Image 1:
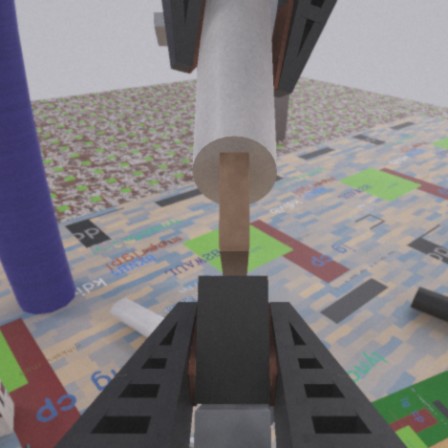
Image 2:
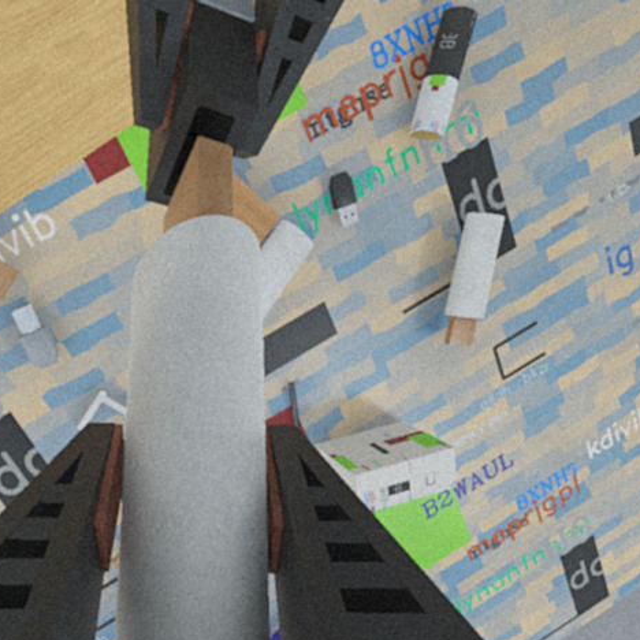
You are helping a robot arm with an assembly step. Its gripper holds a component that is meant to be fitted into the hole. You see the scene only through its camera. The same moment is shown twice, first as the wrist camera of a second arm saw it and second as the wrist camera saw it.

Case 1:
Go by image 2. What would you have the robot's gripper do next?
It's lined up and straight, so slide it straight in.
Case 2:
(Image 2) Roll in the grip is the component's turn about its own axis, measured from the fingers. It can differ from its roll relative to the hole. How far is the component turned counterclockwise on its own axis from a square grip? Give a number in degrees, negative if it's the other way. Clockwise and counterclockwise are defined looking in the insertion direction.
-20
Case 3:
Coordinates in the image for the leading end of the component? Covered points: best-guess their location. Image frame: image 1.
[234, 265]
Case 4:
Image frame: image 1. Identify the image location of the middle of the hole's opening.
[233, 291]
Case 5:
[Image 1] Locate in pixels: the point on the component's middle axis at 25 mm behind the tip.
[234, 158]
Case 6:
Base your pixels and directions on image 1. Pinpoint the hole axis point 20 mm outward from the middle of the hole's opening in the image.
[234, 202]
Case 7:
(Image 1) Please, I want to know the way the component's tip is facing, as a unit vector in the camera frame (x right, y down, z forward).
[0.00, 0.97, -0.24]
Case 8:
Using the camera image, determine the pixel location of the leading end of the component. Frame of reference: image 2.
[195, 182]
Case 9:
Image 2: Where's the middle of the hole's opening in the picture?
[196, 158]
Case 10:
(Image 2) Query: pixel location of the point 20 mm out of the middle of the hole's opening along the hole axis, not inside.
[195, 250]
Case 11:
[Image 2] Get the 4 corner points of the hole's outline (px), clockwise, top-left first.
[198, 104], [236, 117], [194, 203], [162, 194]
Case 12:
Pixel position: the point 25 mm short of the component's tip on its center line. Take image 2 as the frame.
[193, 305]
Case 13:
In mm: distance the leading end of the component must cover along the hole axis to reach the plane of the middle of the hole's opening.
6 mm
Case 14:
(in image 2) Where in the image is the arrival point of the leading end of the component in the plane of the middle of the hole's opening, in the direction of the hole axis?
[195, 158]
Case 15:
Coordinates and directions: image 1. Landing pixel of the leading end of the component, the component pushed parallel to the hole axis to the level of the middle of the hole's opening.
[234, 291]
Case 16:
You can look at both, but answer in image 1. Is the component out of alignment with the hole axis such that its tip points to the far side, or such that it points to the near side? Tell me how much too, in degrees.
0°
